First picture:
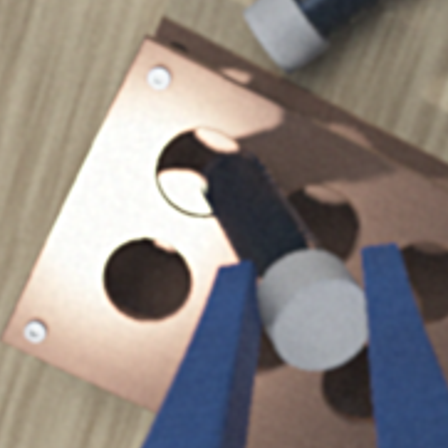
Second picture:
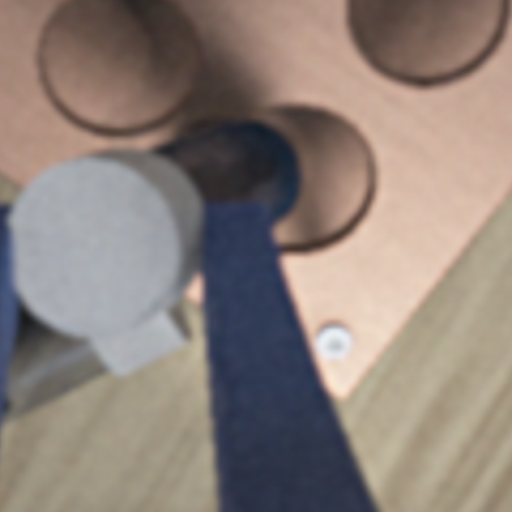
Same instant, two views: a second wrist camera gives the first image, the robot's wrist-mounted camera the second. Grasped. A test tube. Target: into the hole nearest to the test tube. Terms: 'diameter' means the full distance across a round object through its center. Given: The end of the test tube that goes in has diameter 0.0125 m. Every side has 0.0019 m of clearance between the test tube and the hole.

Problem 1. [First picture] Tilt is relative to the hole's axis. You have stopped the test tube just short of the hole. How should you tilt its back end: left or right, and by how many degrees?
Left, 20°
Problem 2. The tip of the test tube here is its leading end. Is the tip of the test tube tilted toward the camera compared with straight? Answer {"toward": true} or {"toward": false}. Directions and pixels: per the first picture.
{"toward": true}
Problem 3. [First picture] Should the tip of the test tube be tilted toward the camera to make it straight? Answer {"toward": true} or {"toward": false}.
{"toward": false}
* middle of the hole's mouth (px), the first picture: (201, 173)
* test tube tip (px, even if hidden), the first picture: (231, 179)
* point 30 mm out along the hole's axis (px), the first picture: (183, 223)
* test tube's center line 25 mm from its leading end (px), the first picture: (269, 240)
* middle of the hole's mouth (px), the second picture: (296, 180)
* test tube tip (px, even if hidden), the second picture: (246, 175)
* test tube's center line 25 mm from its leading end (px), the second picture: (183, 205)
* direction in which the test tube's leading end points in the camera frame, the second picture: [0.29, -0.11, 0.95]
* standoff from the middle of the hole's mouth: 2 mm
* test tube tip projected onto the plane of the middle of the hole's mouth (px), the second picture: (245, 169)
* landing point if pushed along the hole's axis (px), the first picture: (232, 176)
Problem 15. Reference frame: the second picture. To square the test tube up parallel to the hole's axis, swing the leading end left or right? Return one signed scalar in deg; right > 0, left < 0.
-14
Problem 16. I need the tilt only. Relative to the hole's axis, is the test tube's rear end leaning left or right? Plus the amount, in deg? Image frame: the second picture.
14° left
